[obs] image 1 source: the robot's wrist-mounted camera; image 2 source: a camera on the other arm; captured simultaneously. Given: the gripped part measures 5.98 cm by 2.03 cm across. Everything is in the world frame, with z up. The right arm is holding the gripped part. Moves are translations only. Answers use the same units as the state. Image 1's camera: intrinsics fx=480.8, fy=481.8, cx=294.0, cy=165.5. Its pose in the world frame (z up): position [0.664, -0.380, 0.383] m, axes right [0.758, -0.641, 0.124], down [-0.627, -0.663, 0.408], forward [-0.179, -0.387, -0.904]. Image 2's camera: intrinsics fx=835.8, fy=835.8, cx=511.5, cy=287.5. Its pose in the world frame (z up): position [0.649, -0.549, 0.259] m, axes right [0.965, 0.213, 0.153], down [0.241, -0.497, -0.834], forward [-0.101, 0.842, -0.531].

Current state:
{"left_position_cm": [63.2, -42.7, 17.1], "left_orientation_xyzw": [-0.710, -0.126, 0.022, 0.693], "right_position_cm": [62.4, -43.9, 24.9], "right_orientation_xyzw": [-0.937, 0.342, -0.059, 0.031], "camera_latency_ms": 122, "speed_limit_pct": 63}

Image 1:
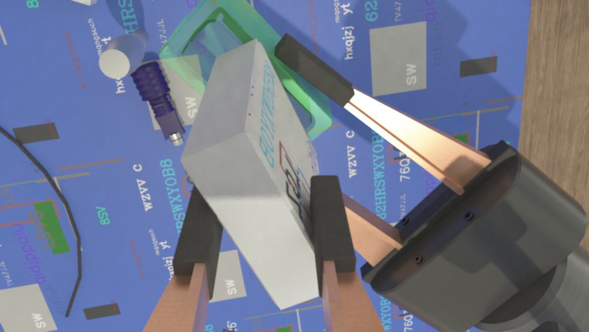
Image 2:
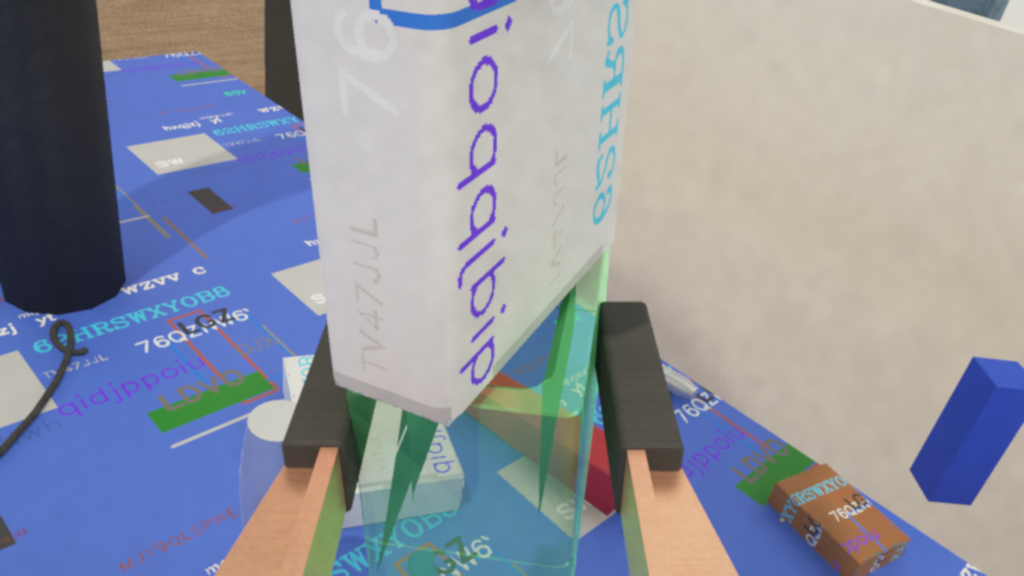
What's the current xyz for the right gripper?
[62.4, -43.9, 24.9]
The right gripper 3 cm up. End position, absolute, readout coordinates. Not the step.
[62.4, -43.9, 27.9]
